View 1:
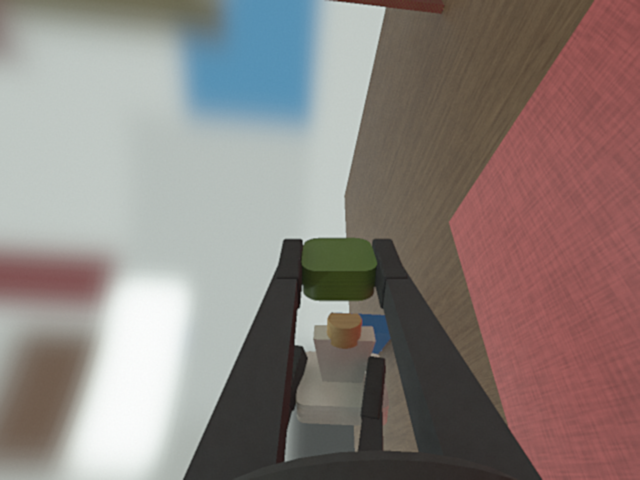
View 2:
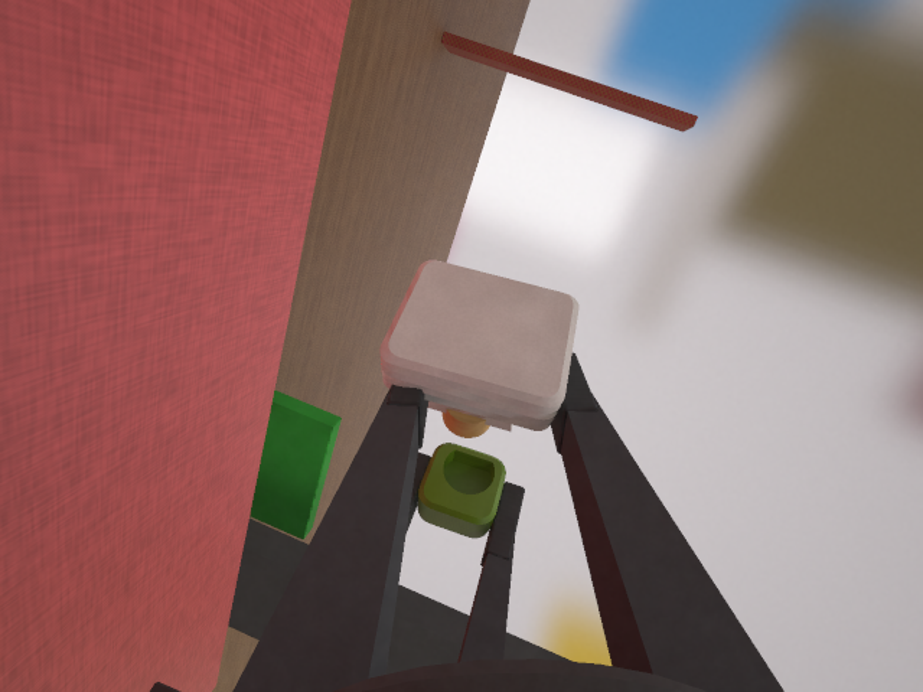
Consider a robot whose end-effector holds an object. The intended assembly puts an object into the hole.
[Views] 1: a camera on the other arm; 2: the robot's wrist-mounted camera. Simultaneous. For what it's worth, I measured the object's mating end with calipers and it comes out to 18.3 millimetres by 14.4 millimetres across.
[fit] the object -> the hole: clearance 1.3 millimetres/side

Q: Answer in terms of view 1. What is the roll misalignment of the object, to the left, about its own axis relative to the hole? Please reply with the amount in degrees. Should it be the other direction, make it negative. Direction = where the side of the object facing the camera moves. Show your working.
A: Across its tip, its midline runs from [328, 317] to [361, 319]
Matched to the hole, that would run from [328, 318] to [361, 318]
So it's rolled about 2° to the left
Final answer: +2
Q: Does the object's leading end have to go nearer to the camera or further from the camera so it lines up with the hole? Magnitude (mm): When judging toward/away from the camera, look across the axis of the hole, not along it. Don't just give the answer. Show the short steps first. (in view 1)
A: View 1: tip at [344, 318], hole at [335, 277]
View 2: tip at [467, 416], hole at [469, 469]
Let g be the gap along the axis, d the offset away from view 1's camera, and s the offset to the right in view 1
s ≈ 5.3 mm
In view 1 it looks 21.0 mm out along the axis: 0.84 g - 0.55 d + 0.01 s = 21.0
In view 2 it looks 18.1 mm out along the axis: 0.47 g + 0.88 d - 0.01 s = 18.1
Solving: g = 28.5 mm, d = 5.4 mm
Final answer: nearer, 5.4 mm
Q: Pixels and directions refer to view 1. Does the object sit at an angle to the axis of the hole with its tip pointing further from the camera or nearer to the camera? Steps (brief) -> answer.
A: Tip at [344, 318]
50 mm back along its center line: [341, 391]
If it were straight, that would be at [341, 384]
The difference has a component of 6.9 px nearer to the camera
At about 1.46 px/mm, that's 6.9 / 1.46 = 4.7 mm
Its rear end leans asin(4.7 / 50) = 5° that way, so its tip points further from the camera
Final answer: further
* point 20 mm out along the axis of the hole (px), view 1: [334, 311]
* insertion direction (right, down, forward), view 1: [0.00, -0.89, -0.45]
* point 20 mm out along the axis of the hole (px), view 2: [475, 444]
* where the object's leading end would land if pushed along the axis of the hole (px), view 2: [459, 454]
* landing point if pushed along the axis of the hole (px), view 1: [346, 272]
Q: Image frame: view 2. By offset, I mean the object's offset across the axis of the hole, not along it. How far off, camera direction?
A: 5.4 mm too far from the camera.
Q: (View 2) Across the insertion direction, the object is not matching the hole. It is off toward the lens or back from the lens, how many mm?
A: Back from the lens, 5.4 mm.
